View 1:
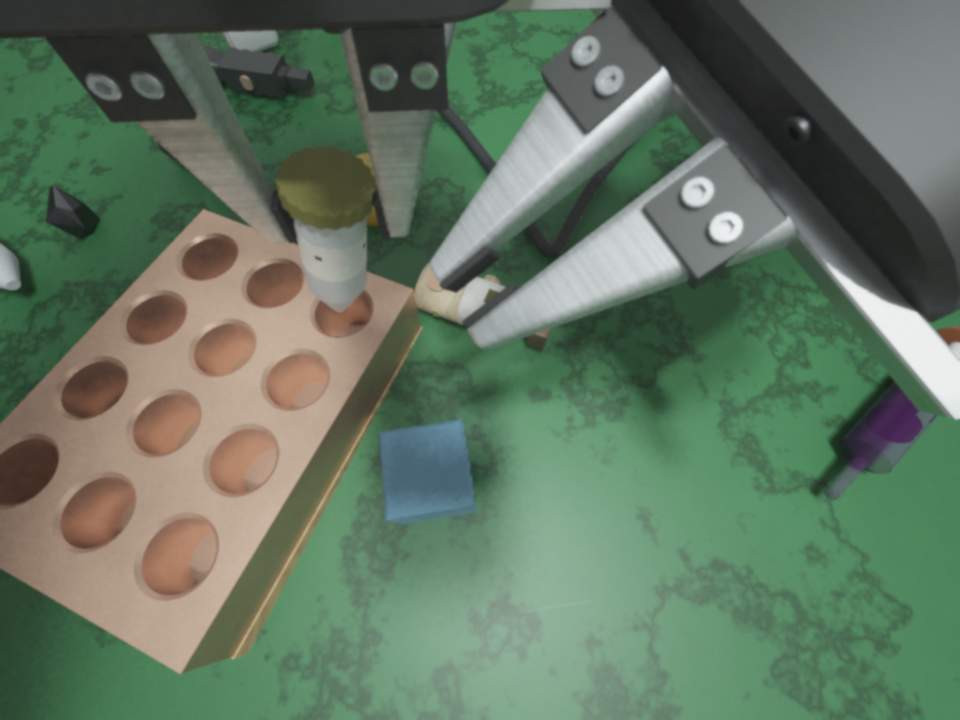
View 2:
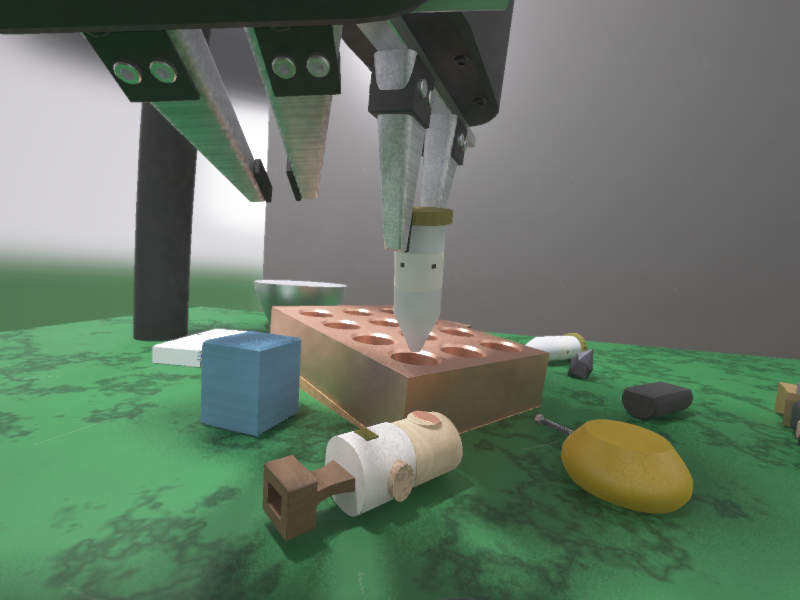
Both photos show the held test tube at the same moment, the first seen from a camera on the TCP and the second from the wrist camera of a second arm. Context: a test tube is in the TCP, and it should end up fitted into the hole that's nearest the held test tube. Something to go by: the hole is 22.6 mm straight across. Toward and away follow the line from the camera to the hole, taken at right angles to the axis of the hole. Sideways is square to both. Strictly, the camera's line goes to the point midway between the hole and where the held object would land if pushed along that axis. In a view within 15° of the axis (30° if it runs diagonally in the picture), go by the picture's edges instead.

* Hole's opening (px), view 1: (341, 310)
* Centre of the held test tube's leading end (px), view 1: (339, 306)
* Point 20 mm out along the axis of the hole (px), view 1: (327, 280)
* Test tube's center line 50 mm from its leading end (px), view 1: (330, 216)
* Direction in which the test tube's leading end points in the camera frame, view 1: [-0.22, 0.44, 0.87]
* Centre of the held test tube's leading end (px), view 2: (415, 350)
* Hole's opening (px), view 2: (414, 356)
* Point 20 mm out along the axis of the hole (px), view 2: (419, 314)
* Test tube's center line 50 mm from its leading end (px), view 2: (419, 243)
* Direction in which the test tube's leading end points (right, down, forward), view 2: [-0.02, 0.95, 0.32]
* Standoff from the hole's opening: 3.1 mm
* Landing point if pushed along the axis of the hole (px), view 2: (414, 356)
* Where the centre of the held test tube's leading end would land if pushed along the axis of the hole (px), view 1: (341, 310)

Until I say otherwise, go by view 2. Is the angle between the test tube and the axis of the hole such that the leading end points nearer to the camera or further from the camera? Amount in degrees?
Further, 11.0°

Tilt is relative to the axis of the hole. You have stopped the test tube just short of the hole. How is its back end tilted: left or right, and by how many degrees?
Left, 4.1°

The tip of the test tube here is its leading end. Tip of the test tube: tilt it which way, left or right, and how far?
4.1° to the left
